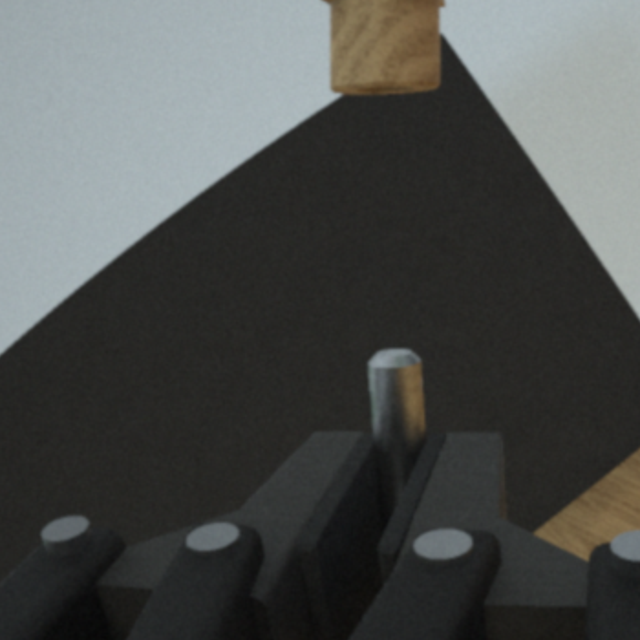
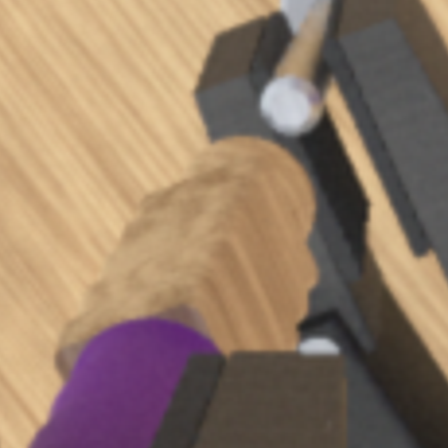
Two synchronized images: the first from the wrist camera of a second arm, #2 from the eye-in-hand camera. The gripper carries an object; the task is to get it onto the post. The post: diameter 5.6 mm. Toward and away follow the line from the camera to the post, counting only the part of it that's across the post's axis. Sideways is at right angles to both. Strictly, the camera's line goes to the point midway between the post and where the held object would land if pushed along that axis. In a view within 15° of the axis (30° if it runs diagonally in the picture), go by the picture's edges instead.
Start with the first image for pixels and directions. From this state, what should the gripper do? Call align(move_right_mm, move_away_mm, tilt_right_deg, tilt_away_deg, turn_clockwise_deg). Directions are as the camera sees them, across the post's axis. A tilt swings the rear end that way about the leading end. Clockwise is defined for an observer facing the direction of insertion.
align(0.0, 0.0, 0, 0, 0)
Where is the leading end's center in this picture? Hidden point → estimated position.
(384, 89)
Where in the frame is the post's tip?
(393, 352)
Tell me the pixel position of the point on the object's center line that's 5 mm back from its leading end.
(384, 40)
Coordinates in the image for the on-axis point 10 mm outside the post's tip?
(389, 256)
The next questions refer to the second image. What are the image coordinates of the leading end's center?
(246, 202)
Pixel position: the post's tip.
(290, 108)
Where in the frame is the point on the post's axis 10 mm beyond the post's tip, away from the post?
(275, 139)
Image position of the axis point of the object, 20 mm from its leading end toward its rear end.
(202, 296)
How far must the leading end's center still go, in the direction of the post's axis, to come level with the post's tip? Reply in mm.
27 mm
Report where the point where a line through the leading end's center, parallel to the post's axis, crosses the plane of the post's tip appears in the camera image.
(290, 108)
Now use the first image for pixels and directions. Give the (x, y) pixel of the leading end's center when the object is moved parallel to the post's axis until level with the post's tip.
(393, 352)
